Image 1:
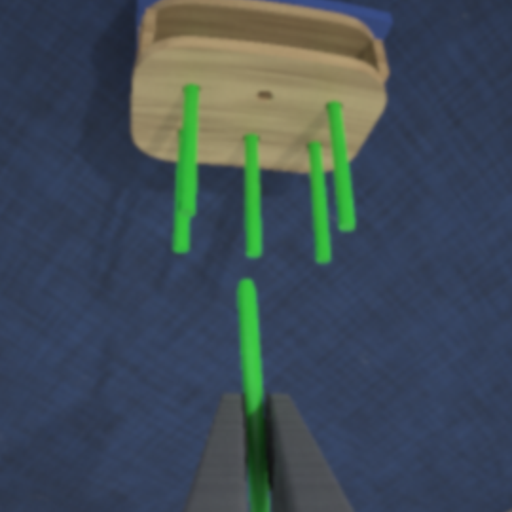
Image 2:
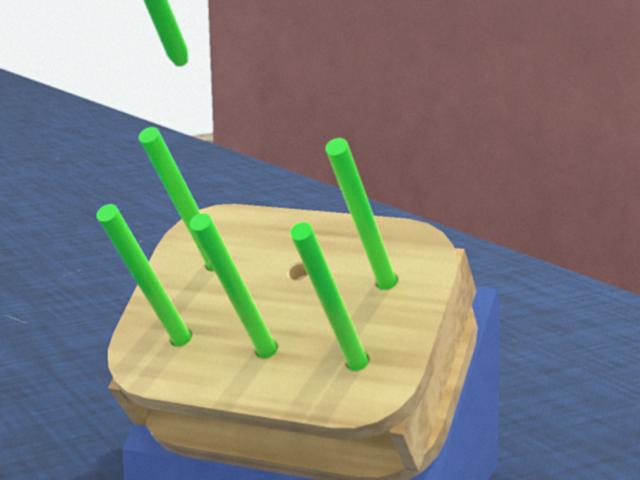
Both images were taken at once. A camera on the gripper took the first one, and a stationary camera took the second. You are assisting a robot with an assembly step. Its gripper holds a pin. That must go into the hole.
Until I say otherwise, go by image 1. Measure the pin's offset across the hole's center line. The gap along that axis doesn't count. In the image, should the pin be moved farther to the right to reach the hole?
Yes
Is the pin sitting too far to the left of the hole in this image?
Yes
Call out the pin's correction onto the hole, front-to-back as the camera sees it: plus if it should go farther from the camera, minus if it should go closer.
+3.5 mm
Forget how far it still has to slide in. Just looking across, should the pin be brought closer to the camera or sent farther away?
farther away
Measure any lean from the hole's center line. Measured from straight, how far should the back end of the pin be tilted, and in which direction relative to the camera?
2°, toward the camera
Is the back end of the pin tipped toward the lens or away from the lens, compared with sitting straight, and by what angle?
Away from the lens, 2°
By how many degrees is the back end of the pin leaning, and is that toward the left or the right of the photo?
3°, toward the right.
